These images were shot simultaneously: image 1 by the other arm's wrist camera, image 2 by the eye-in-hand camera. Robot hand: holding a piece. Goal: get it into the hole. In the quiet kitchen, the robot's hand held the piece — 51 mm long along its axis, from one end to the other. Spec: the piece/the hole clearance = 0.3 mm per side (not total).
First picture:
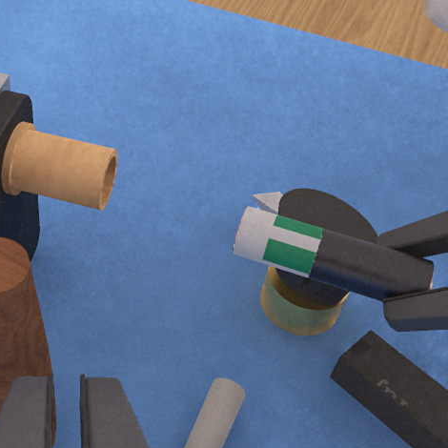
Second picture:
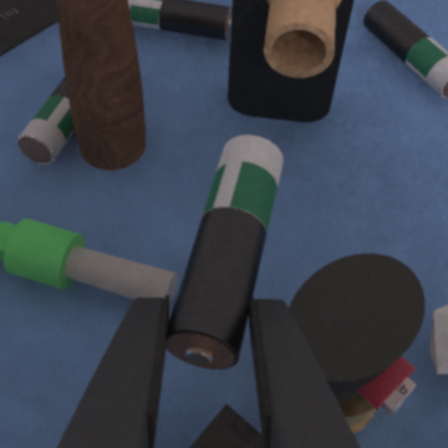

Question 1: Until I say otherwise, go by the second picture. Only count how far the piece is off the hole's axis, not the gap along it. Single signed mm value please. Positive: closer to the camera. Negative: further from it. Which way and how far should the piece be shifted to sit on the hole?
-2
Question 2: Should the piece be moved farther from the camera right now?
Yes
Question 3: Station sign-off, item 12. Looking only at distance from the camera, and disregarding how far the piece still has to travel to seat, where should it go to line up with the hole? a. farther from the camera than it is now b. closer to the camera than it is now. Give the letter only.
a
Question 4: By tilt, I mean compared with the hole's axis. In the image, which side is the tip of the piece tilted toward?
Right
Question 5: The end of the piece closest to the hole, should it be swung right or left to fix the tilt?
It should be swung left.
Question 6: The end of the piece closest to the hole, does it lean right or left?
It leans right.
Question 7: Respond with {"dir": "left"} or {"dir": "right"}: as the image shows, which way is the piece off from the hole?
{"dir": "left"}
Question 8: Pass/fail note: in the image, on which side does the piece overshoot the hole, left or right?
Left
